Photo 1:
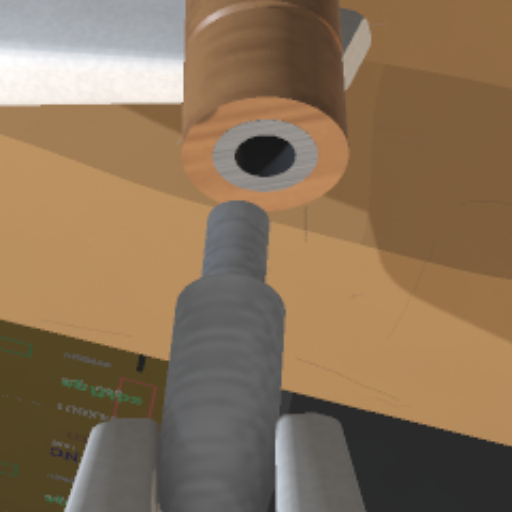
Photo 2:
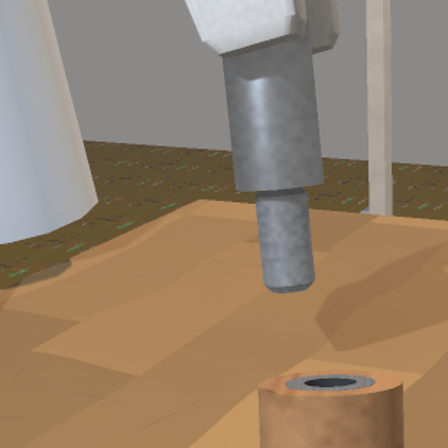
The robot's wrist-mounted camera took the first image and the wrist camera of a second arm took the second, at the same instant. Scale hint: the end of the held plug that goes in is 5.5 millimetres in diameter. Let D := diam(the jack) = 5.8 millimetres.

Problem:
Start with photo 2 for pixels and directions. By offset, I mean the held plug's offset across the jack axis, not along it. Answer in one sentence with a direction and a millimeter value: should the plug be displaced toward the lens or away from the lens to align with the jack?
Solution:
It should be displaced 1 mm away from the lens.
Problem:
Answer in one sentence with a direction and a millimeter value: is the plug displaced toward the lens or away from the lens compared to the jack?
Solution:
It is displaced 1 mm toward the lens.
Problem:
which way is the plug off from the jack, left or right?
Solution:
left
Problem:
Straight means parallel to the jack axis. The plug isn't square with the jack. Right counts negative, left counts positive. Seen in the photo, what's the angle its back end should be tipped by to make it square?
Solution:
-4°
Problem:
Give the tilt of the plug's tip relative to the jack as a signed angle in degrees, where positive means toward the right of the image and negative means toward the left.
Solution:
+4°
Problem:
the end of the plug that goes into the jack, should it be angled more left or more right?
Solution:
left
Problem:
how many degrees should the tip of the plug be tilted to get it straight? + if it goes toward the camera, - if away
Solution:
+3°
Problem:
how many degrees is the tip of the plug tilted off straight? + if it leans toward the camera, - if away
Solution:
-3°
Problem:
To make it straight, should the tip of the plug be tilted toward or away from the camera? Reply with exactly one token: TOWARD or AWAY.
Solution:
TOWARD
